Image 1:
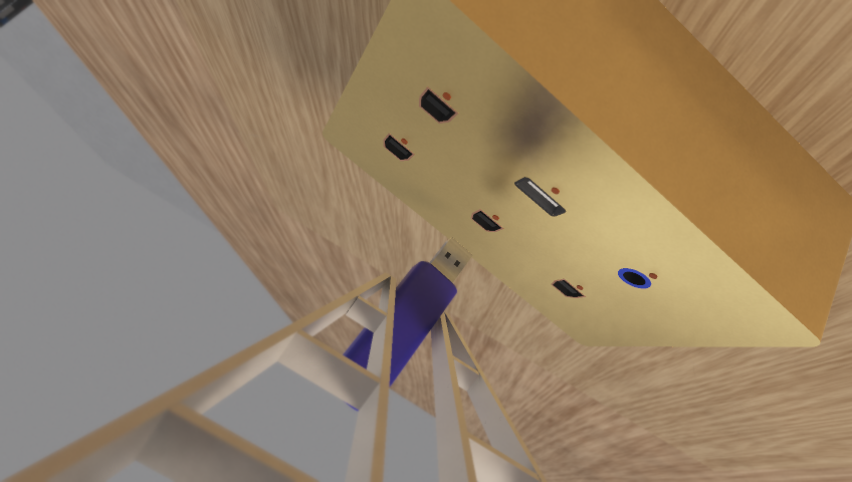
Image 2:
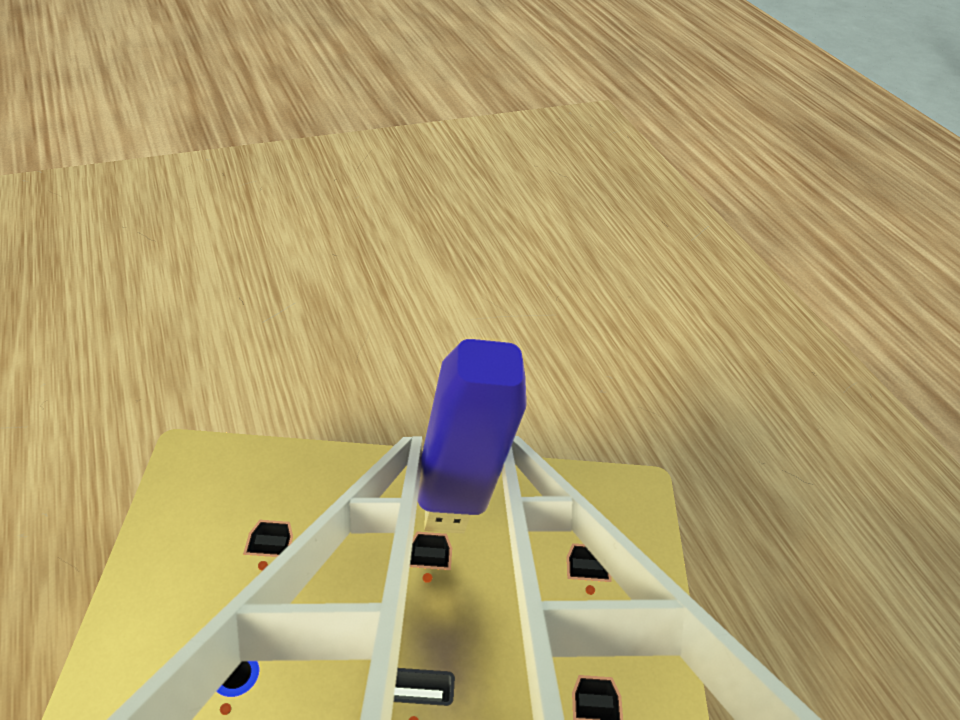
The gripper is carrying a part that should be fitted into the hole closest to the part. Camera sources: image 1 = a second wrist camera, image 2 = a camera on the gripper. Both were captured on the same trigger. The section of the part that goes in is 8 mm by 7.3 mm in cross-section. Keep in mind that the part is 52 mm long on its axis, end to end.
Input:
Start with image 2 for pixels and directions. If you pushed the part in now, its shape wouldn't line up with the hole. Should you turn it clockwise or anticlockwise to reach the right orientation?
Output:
Turn it clockwise.
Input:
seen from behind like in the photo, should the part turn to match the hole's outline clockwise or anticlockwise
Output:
clockwise
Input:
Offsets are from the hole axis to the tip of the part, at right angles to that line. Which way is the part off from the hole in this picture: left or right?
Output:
right
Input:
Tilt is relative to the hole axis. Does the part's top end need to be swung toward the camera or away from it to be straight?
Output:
The top end needs to be swung away from the camera.
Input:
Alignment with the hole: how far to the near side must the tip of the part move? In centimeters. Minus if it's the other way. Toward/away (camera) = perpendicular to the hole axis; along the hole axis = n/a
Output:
0.06
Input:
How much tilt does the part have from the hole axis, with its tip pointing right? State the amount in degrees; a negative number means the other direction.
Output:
-5
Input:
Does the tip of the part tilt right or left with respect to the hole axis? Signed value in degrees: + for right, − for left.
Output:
-5
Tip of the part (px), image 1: [457, 249]
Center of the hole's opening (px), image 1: [485, 221]
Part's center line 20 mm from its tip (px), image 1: [419, 299]
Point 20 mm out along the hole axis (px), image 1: [451, 275]
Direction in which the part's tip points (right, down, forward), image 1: [0.55, -0.68, 0.49]
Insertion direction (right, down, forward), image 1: [0.52, -0.77, 0.36]
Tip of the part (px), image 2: [444, 516]
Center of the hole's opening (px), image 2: [430, 550]
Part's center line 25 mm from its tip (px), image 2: [463, 453]
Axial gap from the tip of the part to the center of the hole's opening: 1.24 cm
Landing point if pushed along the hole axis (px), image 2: [442, 548]
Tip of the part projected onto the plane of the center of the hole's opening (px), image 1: [478, 217]
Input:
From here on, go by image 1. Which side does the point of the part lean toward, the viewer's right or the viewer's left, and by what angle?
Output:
The viewer's right, 3°
